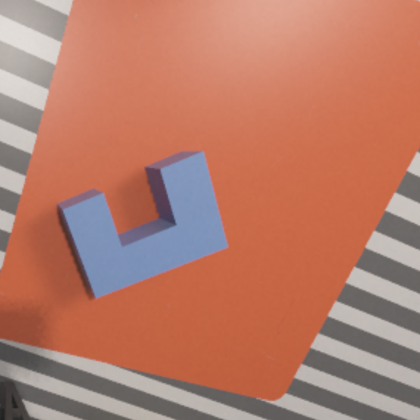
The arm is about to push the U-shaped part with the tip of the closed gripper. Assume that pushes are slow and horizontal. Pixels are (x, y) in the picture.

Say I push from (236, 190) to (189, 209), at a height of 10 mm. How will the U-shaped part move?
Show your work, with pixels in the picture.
In the picture, it goes mostly left.
The center of mass is at (141, 230).
The push's line passes through the center of mass.
Pushing left, through the center of mass, slides it with almost no turn.
Answer: It slides along with almost no turn.
